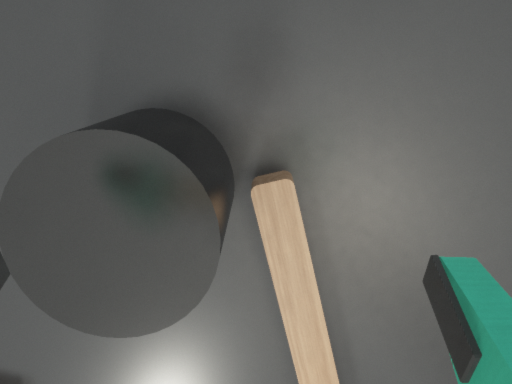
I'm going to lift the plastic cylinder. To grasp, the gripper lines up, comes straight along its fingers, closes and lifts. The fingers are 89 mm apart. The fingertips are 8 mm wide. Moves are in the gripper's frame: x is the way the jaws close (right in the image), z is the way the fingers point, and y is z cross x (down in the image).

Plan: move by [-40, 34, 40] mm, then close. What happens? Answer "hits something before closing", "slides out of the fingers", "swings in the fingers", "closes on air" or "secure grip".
secure grip
